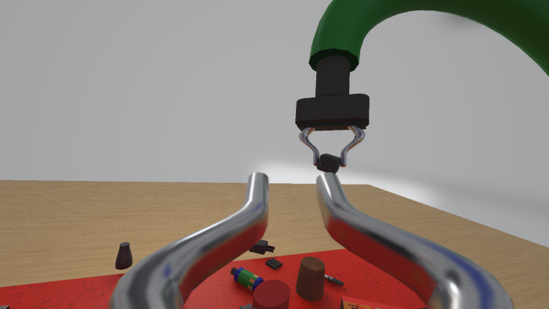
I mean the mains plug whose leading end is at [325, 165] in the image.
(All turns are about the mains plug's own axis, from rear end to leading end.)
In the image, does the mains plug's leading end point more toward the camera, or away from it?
Toward

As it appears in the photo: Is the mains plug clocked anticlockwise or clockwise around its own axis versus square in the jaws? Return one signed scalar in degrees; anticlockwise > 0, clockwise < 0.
-17

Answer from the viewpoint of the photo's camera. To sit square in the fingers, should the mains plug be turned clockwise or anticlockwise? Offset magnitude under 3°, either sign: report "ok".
Anticlockwise
